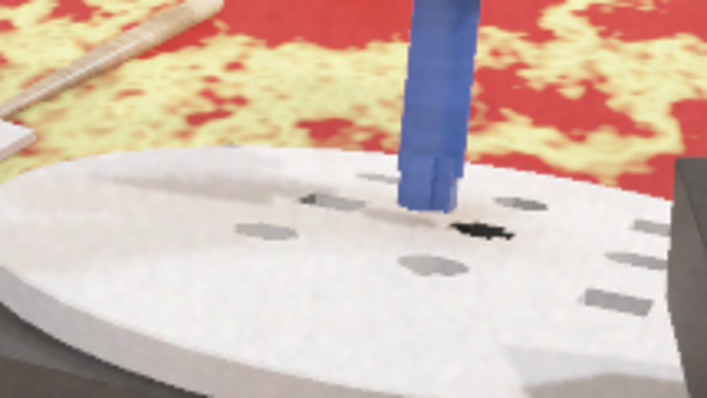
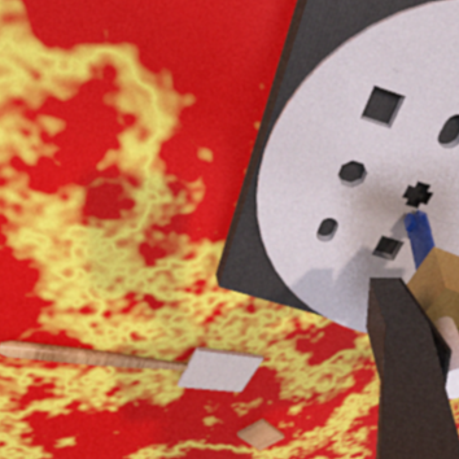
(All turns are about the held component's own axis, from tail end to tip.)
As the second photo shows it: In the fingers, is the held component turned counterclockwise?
No
